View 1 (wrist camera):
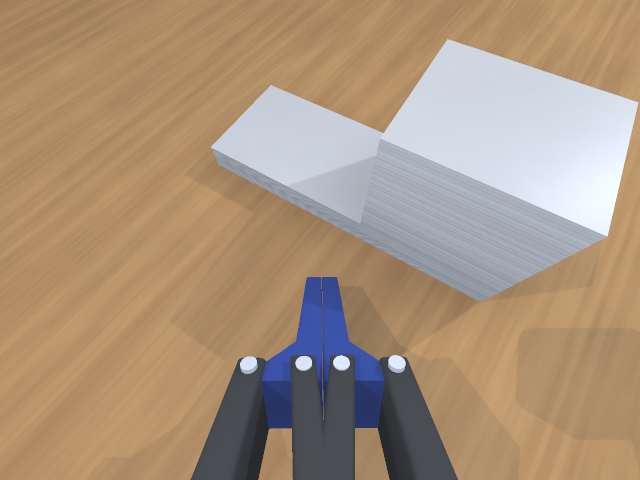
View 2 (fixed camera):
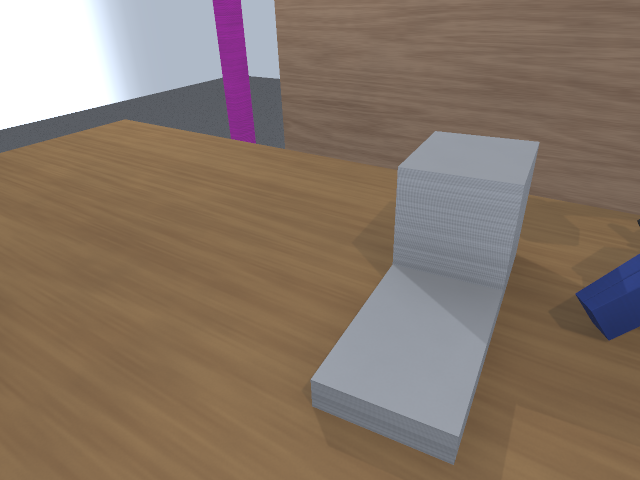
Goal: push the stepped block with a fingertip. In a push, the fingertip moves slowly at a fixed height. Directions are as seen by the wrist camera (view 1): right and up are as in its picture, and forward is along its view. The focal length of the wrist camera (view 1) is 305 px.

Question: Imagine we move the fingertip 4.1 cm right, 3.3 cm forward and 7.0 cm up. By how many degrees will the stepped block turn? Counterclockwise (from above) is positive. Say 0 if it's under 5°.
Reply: -29
